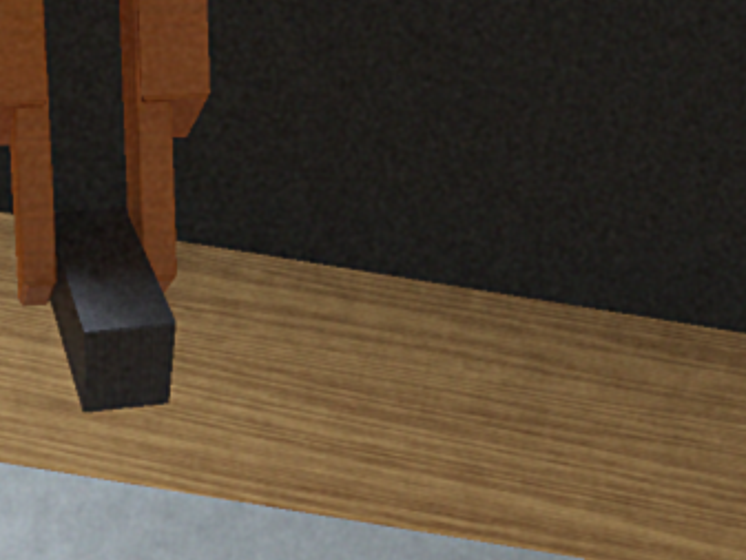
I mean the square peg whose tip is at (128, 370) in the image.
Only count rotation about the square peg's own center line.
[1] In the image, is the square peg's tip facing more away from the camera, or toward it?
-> Toward
